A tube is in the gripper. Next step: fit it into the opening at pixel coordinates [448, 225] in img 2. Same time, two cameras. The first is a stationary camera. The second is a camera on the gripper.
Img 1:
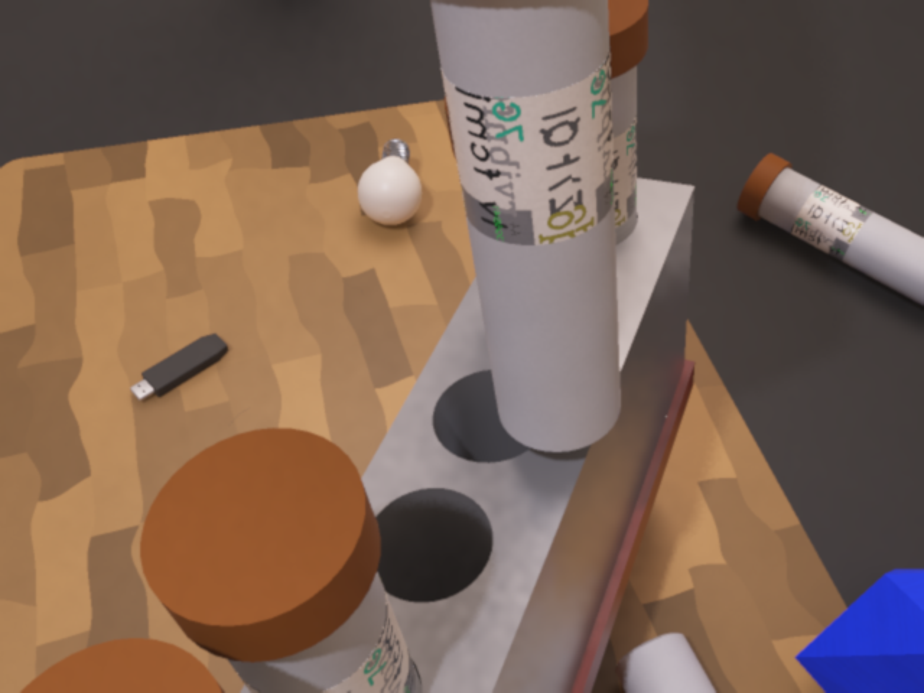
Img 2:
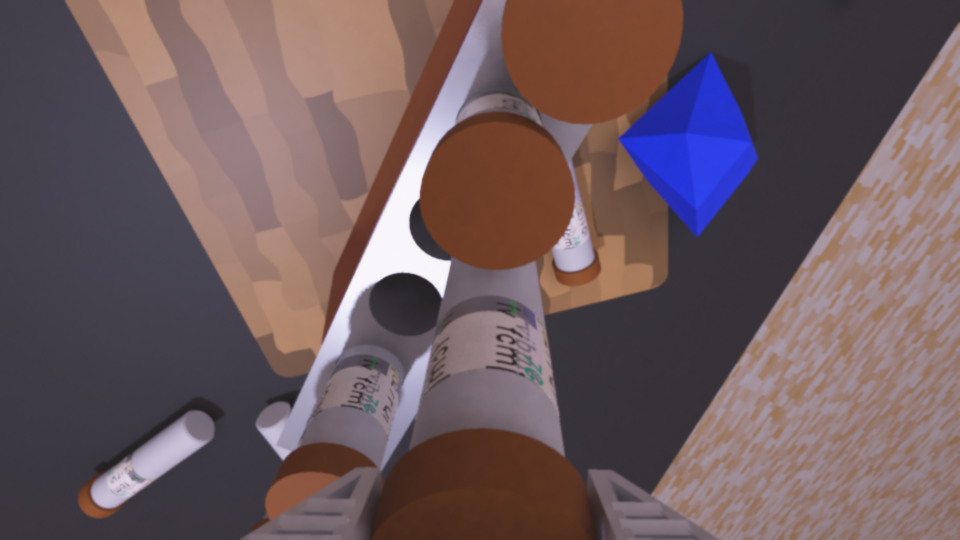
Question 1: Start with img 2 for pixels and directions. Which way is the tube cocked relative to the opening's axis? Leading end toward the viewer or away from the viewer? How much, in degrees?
Away, 3°
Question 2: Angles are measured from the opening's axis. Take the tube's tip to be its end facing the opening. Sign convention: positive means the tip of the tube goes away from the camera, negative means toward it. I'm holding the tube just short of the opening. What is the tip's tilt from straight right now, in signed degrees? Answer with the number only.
3
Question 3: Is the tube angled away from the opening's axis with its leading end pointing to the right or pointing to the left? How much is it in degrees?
0°
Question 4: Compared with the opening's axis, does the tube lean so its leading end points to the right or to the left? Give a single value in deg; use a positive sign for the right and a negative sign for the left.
0
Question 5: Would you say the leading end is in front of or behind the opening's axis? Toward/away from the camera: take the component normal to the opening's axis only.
Behind
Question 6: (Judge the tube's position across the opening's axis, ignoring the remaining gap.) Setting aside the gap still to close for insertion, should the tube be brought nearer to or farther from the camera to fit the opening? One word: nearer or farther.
nearer
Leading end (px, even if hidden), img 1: (559, 407)
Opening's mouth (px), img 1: (491, 414)
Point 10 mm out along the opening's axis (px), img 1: (486, 386)
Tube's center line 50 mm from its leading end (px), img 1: (541, 223)
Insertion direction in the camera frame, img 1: [0.13, 0.67, 0.73]
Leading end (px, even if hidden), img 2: (493, 254)
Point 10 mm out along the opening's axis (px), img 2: (445, 237)
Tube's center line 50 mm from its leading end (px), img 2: (490, 333)
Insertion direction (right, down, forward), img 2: [0.03, -0.44, 0.90]
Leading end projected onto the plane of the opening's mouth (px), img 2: (493, 244)
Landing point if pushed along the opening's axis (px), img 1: (561, 428)
